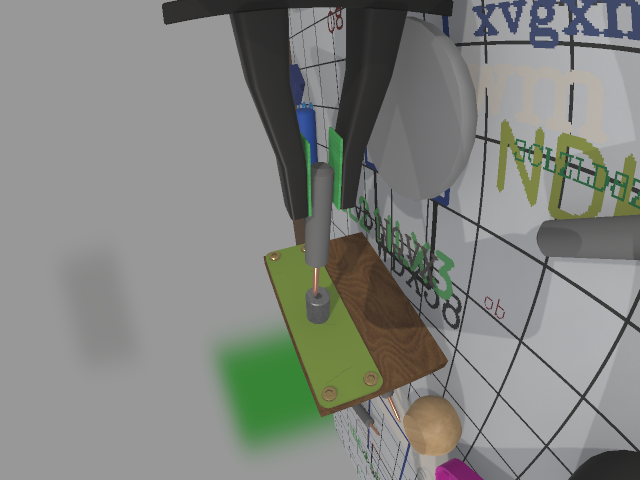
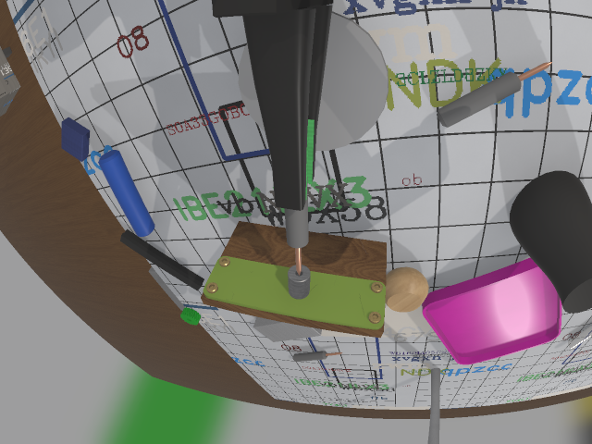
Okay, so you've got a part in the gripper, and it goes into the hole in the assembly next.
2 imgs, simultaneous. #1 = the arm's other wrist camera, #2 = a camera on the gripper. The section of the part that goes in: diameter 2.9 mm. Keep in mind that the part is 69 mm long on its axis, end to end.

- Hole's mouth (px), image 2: (299, 272)
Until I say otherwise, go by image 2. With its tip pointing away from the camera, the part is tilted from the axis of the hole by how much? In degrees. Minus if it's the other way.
-4
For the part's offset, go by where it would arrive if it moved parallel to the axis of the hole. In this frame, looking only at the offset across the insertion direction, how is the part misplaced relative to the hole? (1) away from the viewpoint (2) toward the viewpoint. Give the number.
2
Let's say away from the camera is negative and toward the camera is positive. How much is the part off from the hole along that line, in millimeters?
+1.6 mm
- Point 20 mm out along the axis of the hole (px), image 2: (299, 247)
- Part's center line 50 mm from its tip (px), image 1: (318, 210)
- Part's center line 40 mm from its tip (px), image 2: (296, 214)
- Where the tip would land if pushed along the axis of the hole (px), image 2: (299, 275)
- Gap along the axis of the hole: 0.2 mm
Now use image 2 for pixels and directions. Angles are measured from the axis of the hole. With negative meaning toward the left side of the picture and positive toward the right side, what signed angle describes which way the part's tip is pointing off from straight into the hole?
+2°
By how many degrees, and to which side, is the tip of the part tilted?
2° to the right
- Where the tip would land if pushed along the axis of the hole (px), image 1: (315, 296)
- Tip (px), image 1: (315, 296)
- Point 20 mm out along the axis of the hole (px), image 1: (317, 267)
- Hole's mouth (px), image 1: (317, 295)
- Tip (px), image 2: (299, 274)
